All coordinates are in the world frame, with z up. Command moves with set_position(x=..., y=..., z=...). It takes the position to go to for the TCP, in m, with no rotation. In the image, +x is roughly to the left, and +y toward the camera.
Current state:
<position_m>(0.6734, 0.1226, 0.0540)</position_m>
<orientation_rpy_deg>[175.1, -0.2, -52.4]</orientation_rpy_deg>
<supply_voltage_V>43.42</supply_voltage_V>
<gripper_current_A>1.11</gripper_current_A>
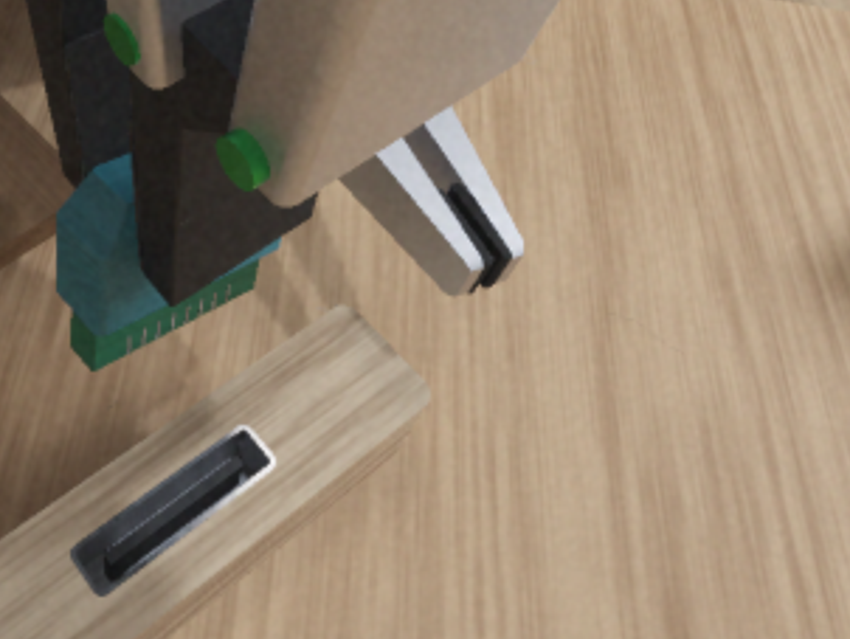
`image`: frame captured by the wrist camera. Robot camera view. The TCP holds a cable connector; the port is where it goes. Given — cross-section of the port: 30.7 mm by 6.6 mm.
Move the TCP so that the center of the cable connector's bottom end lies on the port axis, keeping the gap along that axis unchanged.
set_position(x=0.6705, y=0.1460, z=0.0540)
